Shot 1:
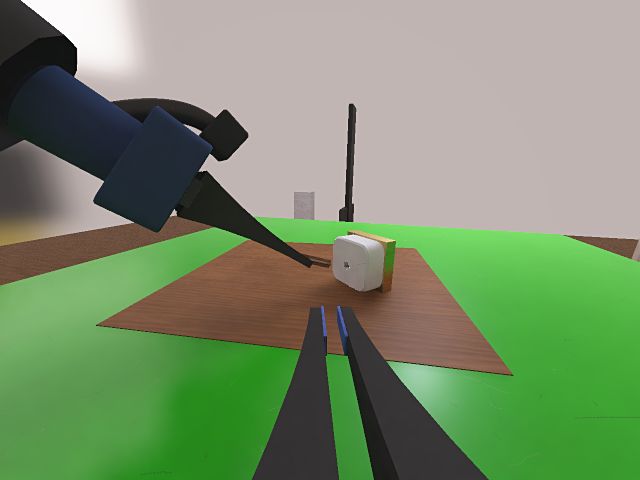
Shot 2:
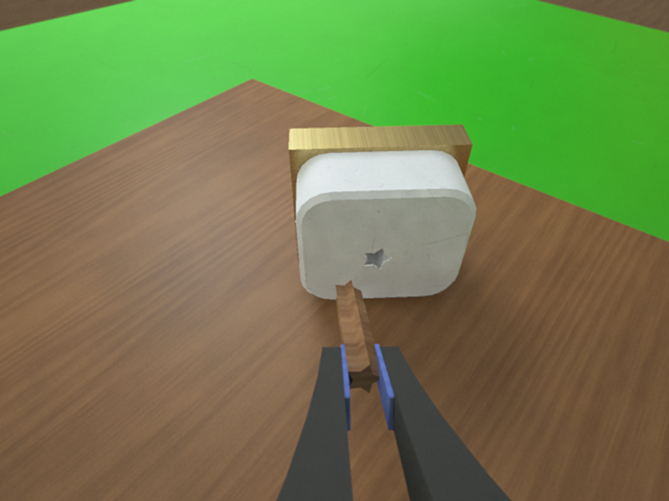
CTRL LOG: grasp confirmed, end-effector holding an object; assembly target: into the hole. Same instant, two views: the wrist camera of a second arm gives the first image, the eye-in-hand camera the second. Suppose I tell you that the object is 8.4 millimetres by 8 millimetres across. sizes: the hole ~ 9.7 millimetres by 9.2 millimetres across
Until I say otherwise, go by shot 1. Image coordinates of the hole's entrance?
[346, 265]

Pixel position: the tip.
[329, 263]

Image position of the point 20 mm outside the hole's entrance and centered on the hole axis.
[330, 269]

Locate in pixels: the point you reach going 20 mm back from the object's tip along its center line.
[314, 260]

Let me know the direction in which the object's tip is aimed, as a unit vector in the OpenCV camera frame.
[0.78, 0.20, 0.59]

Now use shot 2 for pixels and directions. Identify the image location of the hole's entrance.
[376, 259]

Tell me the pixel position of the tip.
[347, 291]

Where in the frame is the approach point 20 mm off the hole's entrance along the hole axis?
[384, 307]

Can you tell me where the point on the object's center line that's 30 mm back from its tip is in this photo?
[358, 353]

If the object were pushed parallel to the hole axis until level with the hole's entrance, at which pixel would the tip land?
[344, 257]

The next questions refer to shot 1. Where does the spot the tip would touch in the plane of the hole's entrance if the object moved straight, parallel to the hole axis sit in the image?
[340, 261]

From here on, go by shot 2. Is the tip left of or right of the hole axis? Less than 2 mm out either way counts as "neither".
Left

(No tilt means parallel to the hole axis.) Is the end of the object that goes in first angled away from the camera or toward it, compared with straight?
away

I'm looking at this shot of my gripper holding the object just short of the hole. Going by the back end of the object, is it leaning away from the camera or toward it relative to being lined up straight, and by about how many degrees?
Toward the camera, 20°

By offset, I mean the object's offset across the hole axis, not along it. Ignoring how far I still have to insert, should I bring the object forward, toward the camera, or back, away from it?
I should bring it back.

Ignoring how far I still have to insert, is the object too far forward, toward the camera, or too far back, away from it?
It's too far forward.

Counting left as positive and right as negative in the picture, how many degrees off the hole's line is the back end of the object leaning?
-4°

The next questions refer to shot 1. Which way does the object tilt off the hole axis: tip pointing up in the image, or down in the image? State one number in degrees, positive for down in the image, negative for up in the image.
+18

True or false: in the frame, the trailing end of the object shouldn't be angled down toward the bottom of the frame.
False
